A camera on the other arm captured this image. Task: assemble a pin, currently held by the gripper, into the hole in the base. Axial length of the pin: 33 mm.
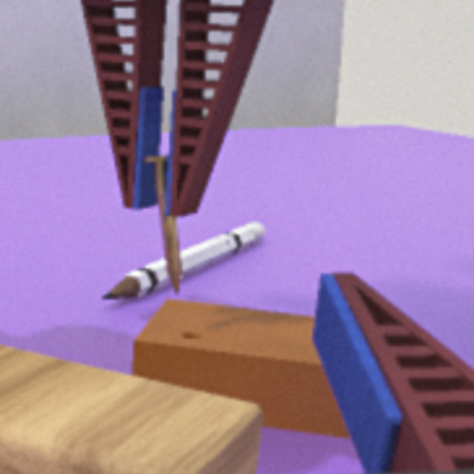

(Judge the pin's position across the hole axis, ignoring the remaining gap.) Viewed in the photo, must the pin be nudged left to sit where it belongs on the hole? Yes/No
No

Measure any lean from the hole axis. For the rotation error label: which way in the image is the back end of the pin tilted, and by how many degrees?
Left, 11°

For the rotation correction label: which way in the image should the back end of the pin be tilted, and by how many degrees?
Right, 11°

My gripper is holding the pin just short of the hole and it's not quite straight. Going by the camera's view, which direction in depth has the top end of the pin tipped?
Away from the camera

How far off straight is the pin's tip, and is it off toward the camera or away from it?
6°, toward the camera
